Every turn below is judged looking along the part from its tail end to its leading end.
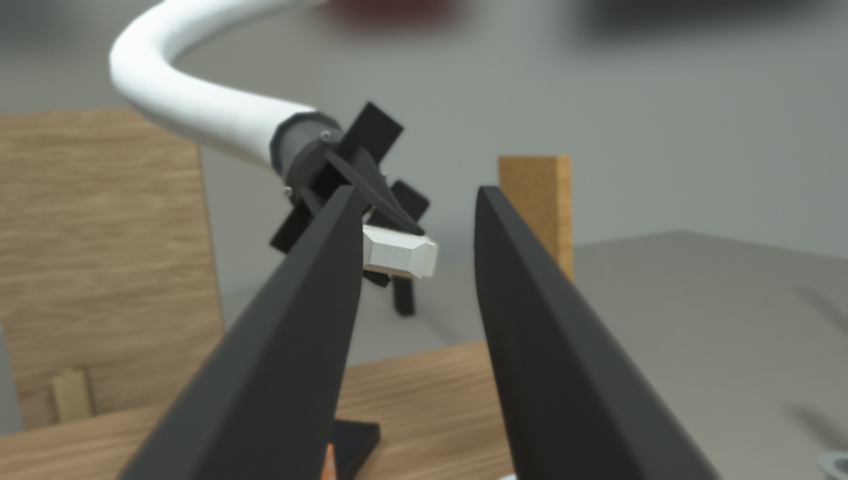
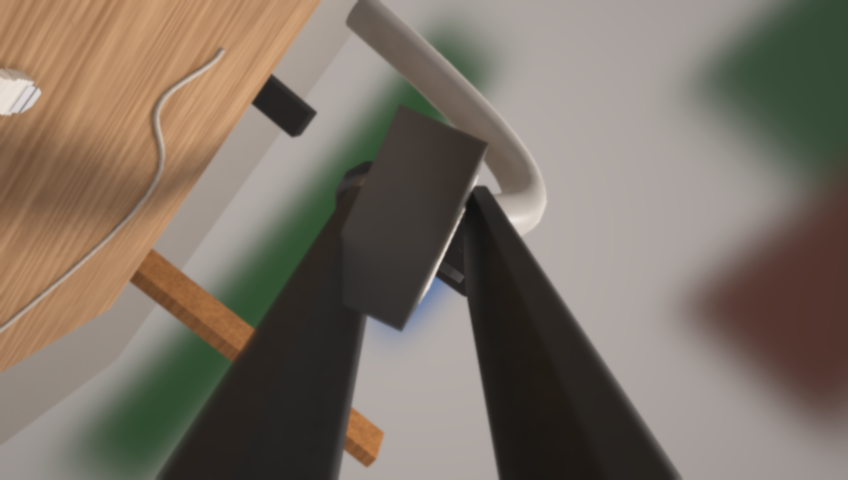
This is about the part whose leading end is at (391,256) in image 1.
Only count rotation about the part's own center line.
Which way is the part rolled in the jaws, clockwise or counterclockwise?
Clockwise
